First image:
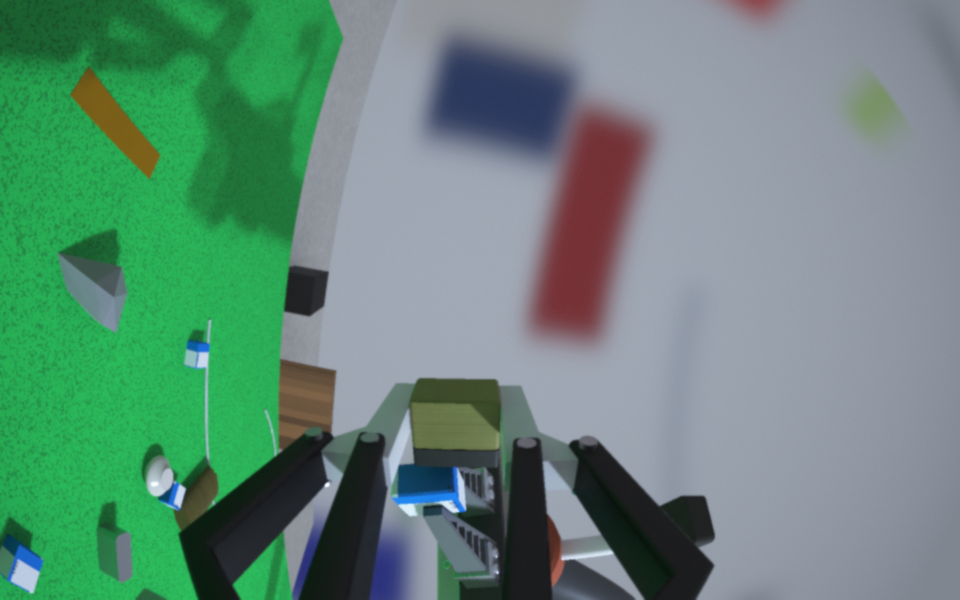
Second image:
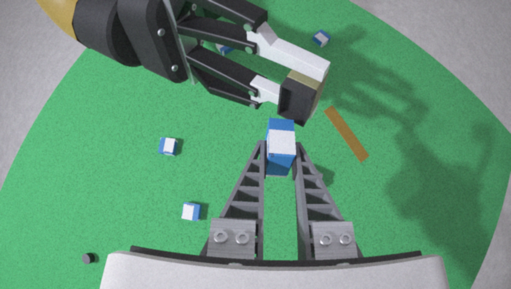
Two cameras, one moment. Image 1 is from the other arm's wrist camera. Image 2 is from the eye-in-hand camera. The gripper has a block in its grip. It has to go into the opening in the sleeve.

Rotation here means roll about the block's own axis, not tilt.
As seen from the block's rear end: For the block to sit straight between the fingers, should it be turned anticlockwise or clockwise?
Anticlockwise
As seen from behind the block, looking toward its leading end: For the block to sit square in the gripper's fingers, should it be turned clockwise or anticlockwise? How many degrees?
3 degrees anticlockwise
